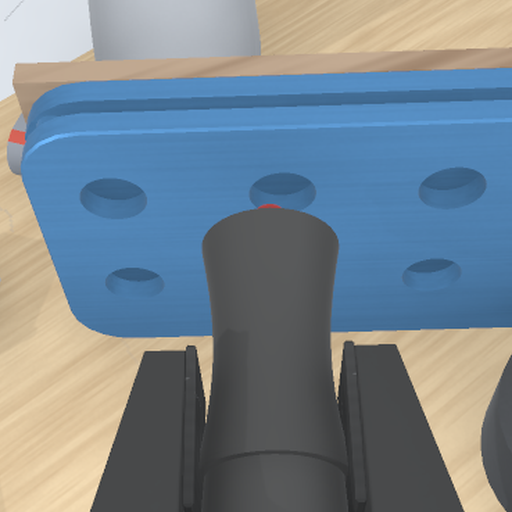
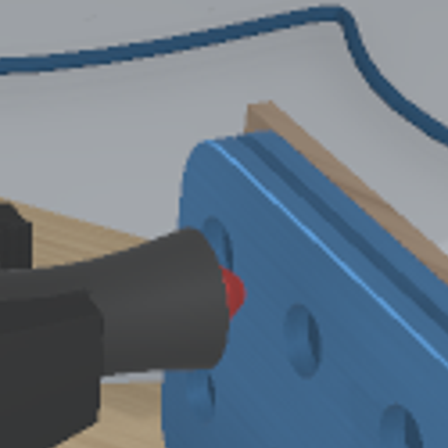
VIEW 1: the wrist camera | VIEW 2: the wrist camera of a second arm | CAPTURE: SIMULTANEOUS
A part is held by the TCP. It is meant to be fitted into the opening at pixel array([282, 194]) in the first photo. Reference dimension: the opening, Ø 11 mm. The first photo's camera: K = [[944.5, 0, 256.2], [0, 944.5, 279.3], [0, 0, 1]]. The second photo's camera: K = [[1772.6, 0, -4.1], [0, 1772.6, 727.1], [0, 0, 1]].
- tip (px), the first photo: [269, 212]
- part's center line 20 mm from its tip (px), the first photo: [271, 329]
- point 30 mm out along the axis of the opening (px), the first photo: [289, 357]
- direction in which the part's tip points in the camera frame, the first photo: [-0.01, -0.84, 0.54]
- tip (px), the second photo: [238, 290]
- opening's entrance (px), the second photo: [302, 341]
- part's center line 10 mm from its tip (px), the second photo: [174, 303]
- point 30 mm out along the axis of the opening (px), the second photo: [115, 381]
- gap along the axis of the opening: 10.5 mm
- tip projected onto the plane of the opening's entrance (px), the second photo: [303, 277]
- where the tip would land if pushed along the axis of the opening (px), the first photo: [267, 157]
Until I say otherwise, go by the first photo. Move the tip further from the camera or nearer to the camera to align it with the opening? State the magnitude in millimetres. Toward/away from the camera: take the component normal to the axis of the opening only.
9.3 mm further
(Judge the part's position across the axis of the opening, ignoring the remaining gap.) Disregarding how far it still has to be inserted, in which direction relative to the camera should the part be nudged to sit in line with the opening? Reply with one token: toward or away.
away
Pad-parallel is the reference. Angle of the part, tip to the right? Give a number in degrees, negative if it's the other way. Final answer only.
+1
